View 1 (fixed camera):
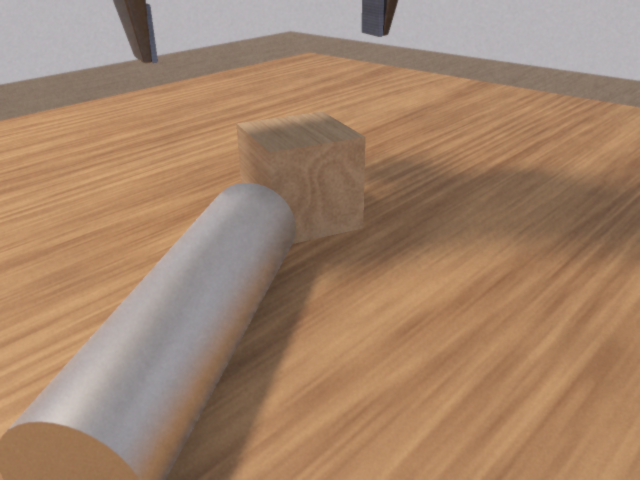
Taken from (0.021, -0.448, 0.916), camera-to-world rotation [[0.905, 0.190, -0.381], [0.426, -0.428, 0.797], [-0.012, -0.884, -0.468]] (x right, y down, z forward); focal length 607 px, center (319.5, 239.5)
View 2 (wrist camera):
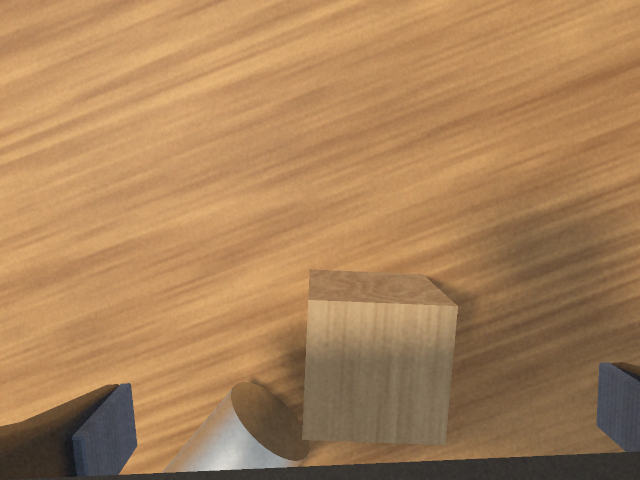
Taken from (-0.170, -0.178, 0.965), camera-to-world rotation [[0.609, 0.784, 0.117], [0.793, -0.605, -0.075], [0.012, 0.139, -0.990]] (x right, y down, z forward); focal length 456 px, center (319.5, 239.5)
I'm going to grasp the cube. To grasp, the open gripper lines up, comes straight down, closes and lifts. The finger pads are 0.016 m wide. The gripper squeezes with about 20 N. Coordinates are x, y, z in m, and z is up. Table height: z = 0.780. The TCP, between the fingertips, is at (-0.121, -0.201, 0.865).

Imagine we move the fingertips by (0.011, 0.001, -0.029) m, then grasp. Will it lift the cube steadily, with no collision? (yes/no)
no

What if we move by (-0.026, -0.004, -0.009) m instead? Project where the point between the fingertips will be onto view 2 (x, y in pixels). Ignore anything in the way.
(285, 318)

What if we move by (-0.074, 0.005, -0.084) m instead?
(239, 153)

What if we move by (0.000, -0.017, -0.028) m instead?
(309, 390)

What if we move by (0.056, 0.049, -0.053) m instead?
(553, 367)
